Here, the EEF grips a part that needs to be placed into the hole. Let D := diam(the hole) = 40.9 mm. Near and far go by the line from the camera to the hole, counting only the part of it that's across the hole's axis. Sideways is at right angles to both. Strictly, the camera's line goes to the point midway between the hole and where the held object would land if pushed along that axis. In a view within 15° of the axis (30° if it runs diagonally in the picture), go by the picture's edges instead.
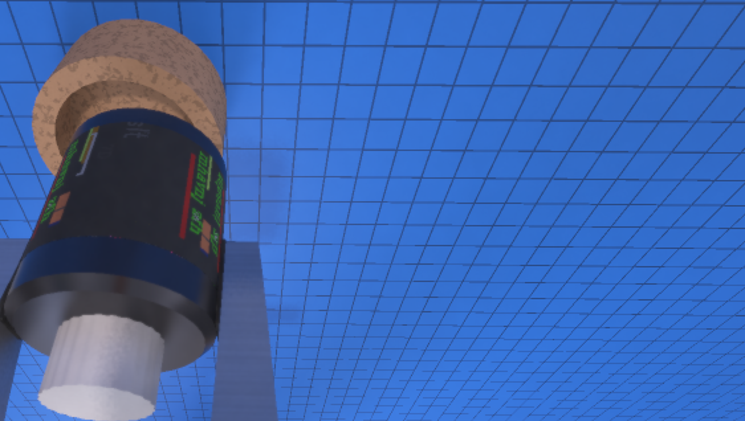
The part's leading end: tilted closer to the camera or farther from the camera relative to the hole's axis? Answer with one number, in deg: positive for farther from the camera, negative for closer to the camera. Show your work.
If it were straight, the part would be seen about 38° from end-on
It's seen about 44° from end-on
Its rear end leans 44 - 38 = 6° farther from the camera, so its leading end points closer to the camera
Final answer: -6

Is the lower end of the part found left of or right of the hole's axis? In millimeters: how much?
right, 6.5 mm

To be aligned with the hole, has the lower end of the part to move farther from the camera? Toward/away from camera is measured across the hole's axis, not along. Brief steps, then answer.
Leading end at (150, 168), hole at (129, 149)
Gap along the axis ≈ 16.5 mm
Pushed straight in, it lands at (160, 132)
Its miss has a component of 26.1 px closer to the camera
Scale that way ≈ 2.96 px/mm
Offset = 26.1 / 2.96 = 8.8 mm
Final answer: yes

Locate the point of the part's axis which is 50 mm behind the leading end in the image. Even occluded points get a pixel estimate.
(107, 359)

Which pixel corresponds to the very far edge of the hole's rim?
(114, 199)

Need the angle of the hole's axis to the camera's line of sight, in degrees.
37 degrees

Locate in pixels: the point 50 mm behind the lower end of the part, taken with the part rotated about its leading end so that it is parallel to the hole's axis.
(100, 343)
